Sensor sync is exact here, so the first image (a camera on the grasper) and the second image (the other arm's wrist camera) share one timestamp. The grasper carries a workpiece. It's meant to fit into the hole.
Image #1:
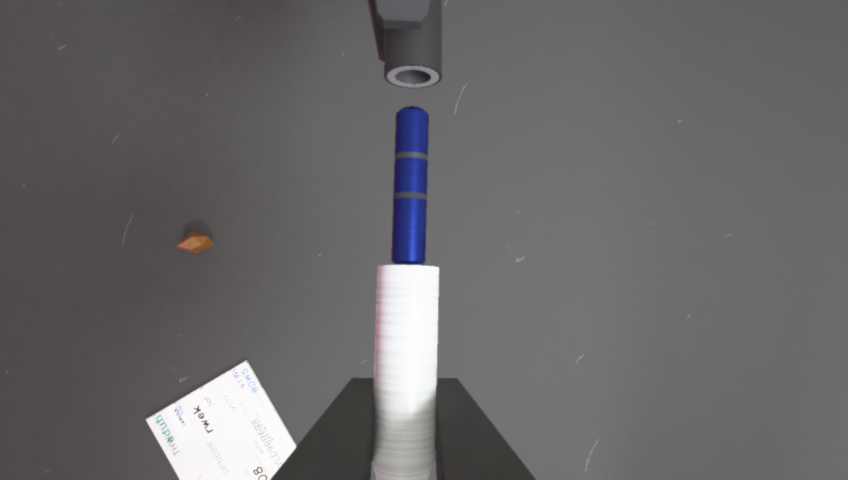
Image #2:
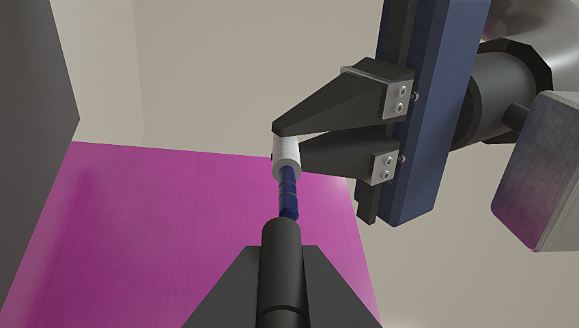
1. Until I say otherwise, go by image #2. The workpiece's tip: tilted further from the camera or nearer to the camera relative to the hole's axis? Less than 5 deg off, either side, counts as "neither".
neither
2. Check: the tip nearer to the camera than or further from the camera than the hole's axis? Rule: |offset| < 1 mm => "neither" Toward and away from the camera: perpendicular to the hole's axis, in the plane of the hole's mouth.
neither
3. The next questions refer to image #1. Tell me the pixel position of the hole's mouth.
(413, 77)
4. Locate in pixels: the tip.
(412, 110)
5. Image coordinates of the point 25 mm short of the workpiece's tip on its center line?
(409, 240)
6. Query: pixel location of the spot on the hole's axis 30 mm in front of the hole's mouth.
(411, 227)
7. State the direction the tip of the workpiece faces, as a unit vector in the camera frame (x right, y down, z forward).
[0.02, -0.99, 0.10]
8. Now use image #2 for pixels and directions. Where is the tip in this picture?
(288, 217)
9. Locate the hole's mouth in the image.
(281, 232)
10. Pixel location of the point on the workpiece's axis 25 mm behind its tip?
(287, 178)
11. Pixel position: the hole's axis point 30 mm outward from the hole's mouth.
(281, 180)
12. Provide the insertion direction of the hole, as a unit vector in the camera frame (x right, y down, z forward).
[0.02, 0.47, -0.88]
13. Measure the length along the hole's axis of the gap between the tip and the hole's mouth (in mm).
7.6
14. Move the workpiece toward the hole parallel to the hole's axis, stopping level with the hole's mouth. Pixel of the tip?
(289, 233)
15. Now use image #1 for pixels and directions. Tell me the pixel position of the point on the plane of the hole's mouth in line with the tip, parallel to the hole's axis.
(412, 72)
